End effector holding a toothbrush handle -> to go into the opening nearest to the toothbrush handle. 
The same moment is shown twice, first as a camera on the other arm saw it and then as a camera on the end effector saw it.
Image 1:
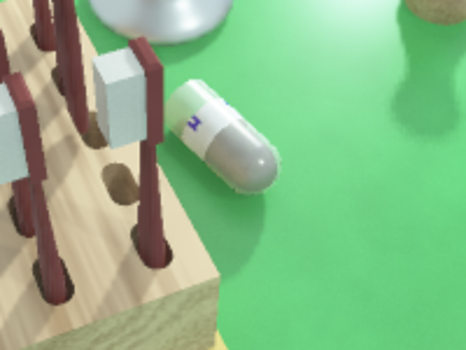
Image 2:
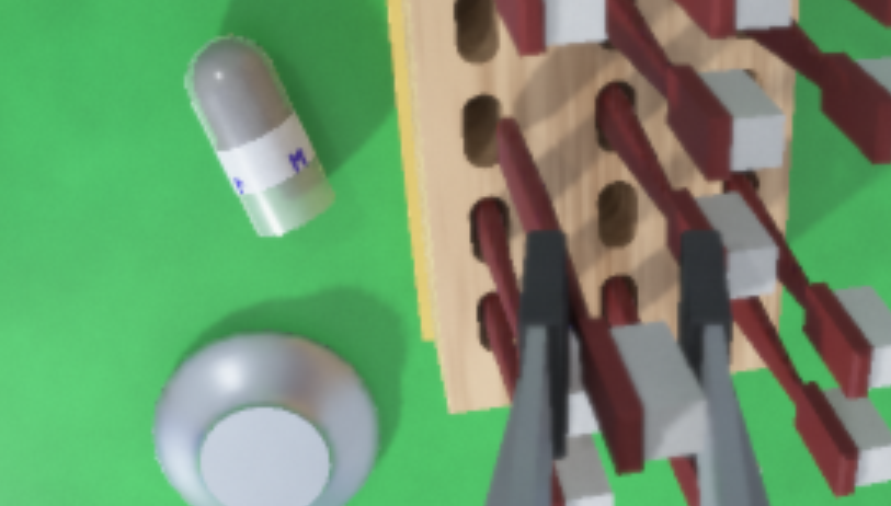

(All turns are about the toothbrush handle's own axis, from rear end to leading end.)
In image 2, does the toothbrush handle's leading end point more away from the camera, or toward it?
Away
